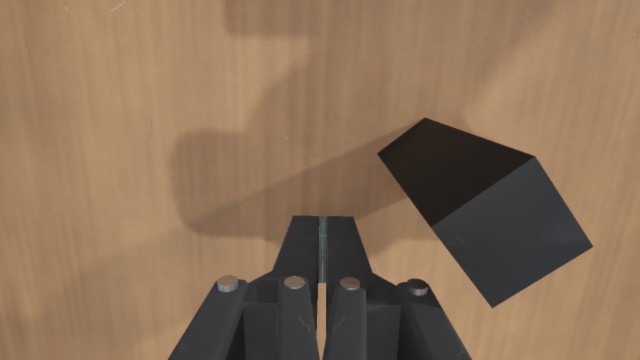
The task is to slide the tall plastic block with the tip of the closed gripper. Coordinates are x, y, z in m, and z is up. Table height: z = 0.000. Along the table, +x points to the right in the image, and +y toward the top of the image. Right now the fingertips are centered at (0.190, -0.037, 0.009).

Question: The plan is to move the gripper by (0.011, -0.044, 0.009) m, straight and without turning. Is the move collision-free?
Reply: Yes.

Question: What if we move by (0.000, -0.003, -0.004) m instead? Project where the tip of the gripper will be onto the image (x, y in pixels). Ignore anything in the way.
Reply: (322, 240)
